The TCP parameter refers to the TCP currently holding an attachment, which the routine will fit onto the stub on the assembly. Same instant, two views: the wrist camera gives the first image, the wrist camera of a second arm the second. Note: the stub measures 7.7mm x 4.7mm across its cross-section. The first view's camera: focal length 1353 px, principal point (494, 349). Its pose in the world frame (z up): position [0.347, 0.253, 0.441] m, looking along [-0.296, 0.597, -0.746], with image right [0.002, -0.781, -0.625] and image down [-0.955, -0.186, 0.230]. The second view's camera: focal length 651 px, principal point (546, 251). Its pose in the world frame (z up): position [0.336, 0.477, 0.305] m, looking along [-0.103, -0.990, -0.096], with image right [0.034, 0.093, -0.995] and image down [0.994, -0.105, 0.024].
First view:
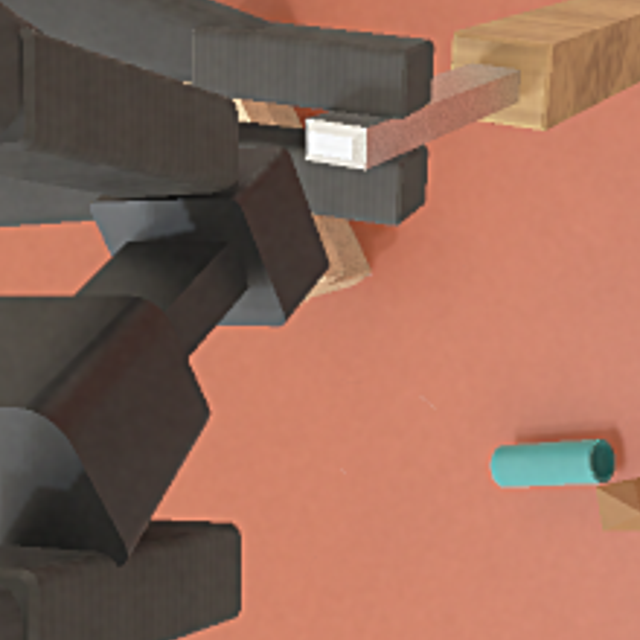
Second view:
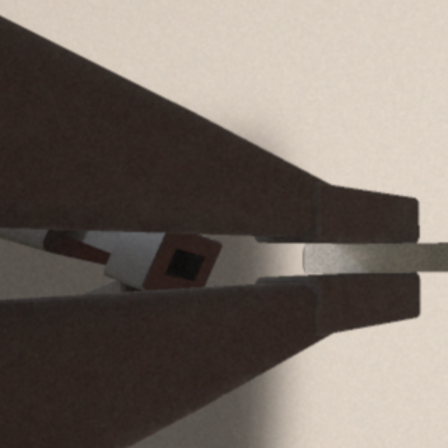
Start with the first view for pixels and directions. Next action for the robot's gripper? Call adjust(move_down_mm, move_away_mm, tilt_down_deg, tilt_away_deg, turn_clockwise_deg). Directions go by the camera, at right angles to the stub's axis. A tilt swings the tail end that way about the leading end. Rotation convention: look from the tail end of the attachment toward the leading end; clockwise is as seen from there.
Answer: adjust(-2.5, 6.6, -17, -8, 12)

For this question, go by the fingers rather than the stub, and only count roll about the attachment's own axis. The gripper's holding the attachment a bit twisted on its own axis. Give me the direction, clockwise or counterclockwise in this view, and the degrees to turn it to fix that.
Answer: Counterclockwise, 2°

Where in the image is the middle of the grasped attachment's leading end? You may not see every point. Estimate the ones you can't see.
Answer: (238, 210)

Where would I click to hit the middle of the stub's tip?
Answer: (330, 145)

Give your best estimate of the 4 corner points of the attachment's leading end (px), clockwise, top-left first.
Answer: (142, 151), (289, 144), (334, 269), (193, 269)

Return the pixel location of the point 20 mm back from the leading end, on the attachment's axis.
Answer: (115, 341)

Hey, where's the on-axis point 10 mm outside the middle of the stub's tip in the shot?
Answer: (286, 162)

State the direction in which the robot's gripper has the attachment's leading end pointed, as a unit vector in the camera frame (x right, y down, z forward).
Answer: [0.36, -0.60, 0.72]

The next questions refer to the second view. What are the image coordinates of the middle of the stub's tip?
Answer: (311, 259)

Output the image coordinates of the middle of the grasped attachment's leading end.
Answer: (185, 265)

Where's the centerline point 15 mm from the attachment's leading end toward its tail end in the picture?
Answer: (123, 241)

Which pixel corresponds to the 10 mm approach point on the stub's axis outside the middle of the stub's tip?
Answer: (259, 260)

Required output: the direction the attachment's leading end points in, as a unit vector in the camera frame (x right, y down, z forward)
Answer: [0.93, 0.31, -0.21]

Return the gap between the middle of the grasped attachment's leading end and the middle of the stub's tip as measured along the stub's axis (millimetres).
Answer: 31.2

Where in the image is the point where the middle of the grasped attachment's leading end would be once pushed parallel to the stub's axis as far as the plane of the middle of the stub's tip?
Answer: (333, 263)

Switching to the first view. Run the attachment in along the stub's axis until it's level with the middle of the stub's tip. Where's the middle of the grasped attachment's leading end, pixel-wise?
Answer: (387, 147)

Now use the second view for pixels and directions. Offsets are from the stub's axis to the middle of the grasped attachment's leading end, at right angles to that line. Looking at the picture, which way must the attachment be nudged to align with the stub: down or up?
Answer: Up

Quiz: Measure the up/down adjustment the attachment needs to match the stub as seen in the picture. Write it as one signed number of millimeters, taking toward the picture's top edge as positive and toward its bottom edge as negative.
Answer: +0.8 mm

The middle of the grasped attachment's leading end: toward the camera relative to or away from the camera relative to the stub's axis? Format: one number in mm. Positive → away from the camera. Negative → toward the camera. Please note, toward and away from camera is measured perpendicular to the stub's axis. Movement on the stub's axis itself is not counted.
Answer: 7.0

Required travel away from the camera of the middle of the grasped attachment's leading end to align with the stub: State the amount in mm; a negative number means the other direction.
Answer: -7.0
